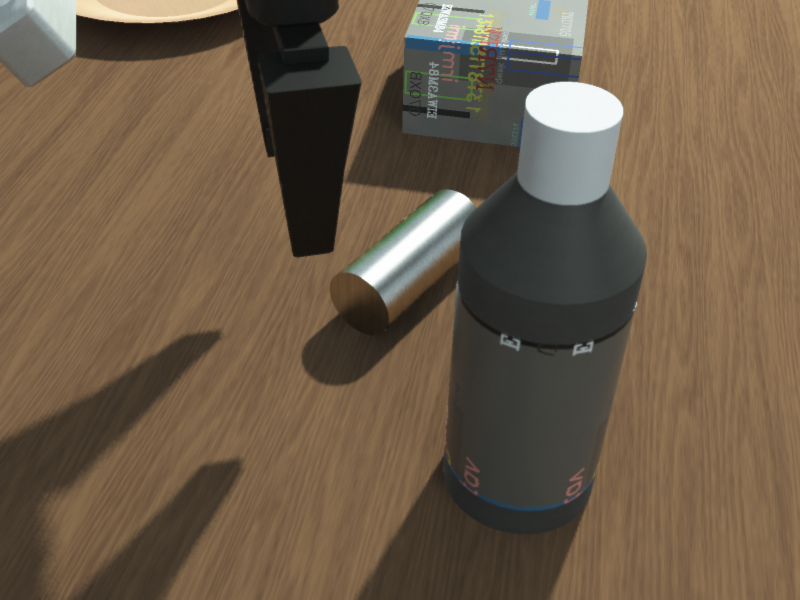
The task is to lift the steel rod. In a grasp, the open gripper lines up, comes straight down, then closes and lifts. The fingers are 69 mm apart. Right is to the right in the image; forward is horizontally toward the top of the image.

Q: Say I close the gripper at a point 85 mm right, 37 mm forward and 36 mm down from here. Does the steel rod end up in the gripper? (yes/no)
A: no
